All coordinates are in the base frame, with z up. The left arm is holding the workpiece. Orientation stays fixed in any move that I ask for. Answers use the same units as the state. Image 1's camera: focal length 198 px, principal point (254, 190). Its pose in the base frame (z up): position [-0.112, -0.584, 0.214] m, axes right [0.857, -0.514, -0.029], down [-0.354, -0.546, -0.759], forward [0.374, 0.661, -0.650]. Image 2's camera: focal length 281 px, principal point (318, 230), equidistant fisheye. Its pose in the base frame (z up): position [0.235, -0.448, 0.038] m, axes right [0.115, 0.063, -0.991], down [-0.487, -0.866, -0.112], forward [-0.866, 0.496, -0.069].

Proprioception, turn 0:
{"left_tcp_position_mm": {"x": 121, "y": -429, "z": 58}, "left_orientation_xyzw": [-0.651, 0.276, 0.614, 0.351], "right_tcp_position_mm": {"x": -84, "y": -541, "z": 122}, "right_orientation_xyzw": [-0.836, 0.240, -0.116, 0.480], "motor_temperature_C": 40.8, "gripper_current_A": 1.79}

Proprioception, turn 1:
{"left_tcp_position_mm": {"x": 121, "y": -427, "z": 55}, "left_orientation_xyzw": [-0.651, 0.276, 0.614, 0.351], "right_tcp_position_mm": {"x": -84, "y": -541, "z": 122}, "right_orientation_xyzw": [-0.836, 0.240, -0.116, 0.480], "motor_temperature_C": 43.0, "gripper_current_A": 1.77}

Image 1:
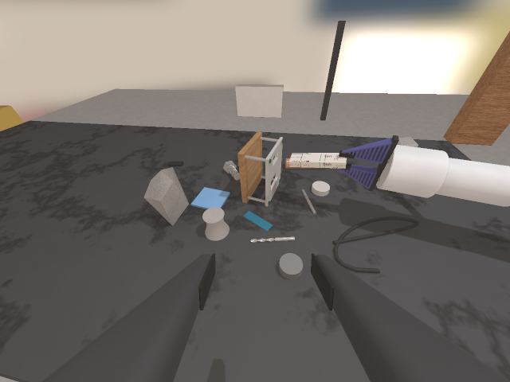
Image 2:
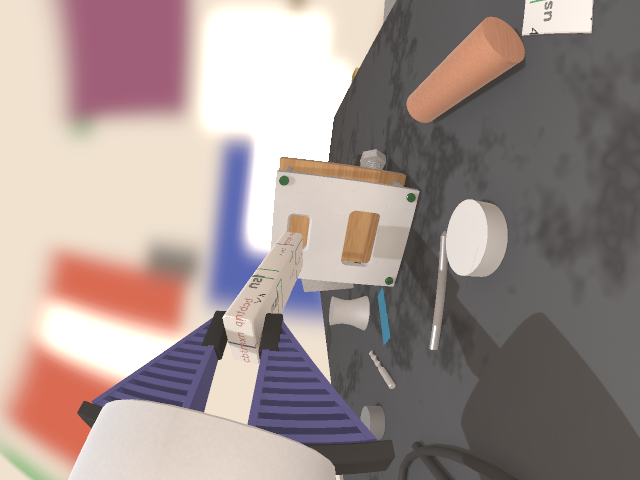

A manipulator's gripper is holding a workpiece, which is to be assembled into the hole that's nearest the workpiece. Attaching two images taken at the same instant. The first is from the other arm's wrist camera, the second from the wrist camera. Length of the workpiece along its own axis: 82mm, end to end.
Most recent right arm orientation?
[-0.836, 0.240, -0.116, 0.480]
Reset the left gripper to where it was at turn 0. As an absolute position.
{"x": 121, "y": -429, "z": 58}
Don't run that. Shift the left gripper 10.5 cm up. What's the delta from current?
{"x": 0, "y": 0, "z": 105}
